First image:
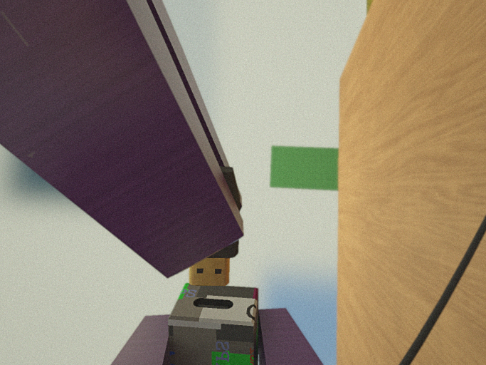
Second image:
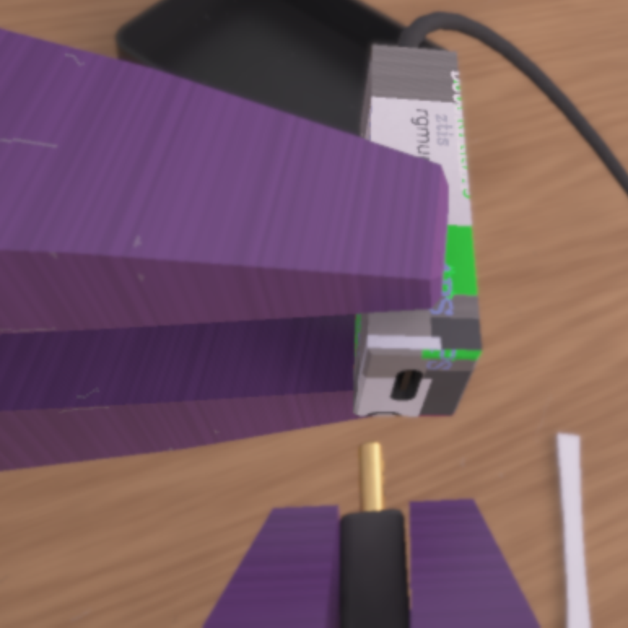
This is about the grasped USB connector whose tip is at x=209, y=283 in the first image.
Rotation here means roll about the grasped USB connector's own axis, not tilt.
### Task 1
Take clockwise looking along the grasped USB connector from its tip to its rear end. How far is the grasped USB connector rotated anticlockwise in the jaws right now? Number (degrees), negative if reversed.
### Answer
0.0
